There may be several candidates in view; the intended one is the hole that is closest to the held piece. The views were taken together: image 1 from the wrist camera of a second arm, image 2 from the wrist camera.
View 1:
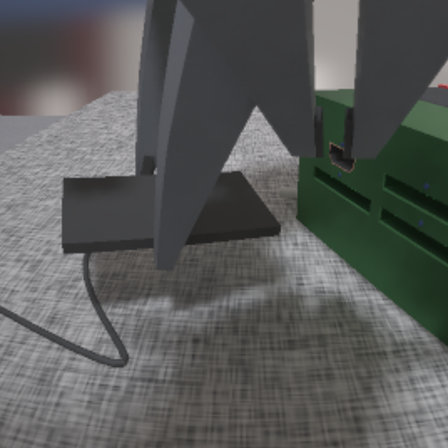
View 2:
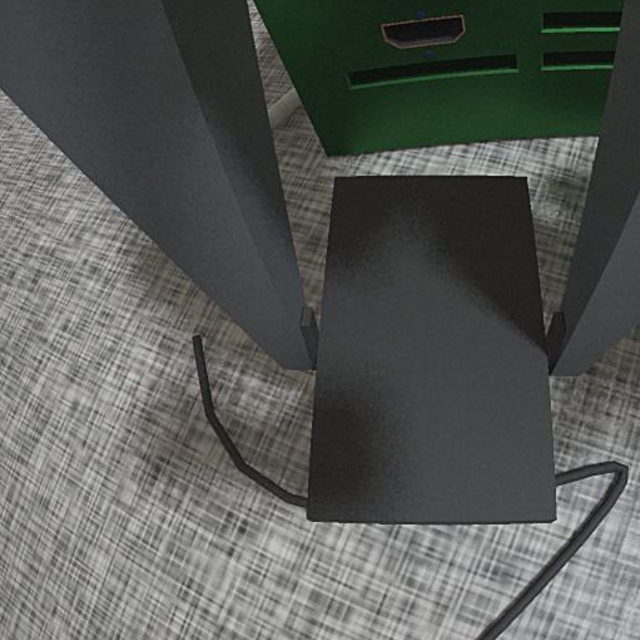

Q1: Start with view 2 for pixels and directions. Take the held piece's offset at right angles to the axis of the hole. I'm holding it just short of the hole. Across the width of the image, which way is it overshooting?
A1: To the left.
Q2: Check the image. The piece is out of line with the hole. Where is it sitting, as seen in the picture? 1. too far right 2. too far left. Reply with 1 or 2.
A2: 2
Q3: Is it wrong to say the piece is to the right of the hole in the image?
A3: Yes
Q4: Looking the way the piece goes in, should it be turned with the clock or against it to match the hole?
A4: Against it
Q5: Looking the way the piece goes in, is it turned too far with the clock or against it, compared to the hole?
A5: With it
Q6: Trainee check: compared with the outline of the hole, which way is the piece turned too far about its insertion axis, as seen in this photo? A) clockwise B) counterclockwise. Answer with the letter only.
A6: A
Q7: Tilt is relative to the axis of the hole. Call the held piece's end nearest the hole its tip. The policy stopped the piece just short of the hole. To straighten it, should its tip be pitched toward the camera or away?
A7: Its tip should be pitched toward the camera.
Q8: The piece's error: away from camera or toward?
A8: Away from the camera.
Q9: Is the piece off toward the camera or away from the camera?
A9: away from the camera
